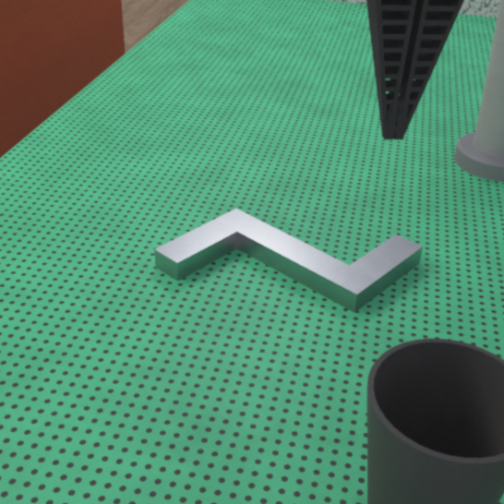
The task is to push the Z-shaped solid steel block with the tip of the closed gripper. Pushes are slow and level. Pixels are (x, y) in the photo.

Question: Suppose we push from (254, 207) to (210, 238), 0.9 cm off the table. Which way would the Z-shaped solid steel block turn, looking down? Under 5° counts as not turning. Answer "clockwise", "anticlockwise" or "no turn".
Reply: anticlockwise
